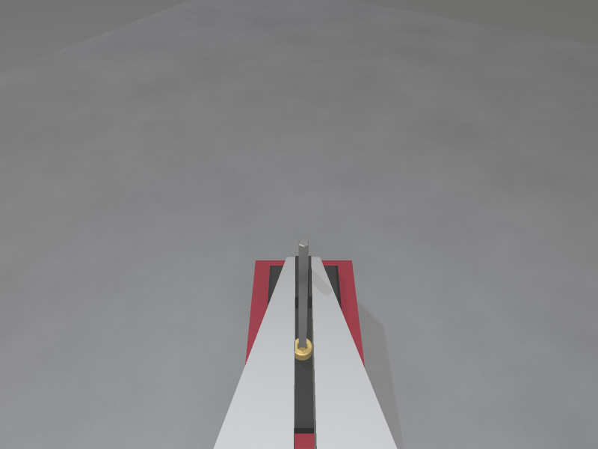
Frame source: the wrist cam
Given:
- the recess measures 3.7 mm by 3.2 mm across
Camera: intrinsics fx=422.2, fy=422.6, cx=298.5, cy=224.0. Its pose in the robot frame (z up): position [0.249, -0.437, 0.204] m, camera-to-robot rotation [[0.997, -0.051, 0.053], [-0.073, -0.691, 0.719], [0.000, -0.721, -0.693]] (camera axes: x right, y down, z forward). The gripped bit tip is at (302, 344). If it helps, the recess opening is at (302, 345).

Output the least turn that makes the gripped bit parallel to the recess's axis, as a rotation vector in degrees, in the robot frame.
[0, 0, 0]
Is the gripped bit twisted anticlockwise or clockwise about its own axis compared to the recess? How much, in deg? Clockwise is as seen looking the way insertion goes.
Can't tell exactly from this view: somewhere between 22.0° clockwise and 9.0° anticlockwise. A closer look or another angle would help.
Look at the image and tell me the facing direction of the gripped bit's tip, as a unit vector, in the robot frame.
[0.00, 0.00, -1.00]
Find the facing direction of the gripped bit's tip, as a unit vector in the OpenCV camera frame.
[0.00, 0.72, 0.70]
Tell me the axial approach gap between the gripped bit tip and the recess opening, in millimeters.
1.0 mm
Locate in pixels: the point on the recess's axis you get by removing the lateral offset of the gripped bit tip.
(302, 344)
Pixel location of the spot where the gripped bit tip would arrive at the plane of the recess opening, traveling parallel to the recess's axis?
(302, 345)
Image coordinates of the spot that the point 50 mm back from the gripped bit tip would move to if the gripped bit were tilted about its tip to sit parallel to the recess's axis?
(303, 250)
